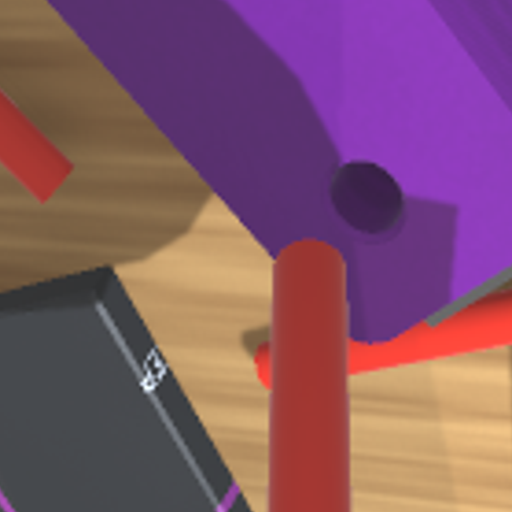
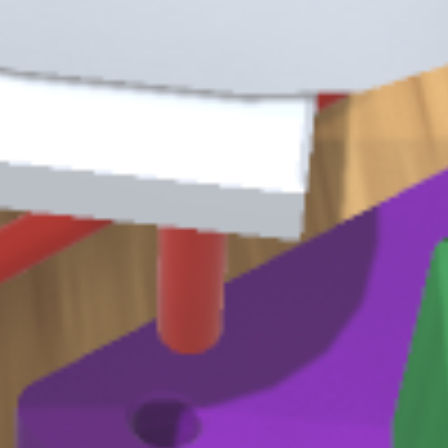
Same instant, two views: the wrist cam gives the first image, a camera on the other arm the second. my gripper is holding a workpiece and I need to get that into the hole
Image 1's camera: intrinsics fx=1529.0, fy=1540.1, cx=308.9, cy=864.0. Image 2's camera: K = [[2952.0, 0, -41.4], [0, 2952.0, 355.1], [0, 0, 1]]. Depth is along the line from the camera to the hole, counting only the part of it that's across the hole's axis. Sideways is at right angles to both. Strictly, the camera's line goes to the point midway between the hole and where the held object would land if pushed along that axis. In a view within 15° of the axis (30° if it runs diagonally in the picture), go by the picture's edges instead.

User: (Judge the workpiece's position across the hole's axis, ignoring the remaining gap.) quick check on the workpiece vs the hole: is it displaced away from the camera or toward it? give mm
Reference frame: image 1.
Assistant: toward the camera, 1.0 mm
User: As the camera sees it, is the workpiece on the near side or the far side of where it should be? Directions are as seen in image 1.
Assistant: the near side
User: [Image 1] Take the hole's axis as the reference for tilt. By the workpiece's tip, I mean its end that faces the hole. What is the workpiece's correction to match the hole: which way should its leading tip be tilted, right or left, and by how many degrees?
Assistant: Right, 19 degrees
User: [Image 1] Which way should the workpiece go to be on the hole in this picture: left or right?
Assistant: right
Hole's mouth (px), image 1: (363, 202)
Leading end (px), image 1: (309, 272)
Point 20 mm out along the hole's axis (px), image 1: (274, 351)
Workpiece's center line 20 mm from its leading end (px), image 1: (309, 453)
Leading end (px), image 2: (189, 325)
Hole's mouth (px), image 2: (166, 419)
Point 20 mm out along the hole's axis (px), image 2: (180, 257)
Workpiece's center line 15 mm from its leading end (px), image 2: (192, 246)
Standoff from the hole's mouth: 11.8 mm
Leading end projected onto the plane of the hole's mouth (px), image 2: (180, 418)
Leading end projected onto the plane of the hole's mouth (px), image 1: (361, 187)
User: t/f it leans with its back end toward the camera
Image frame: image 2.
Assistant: true
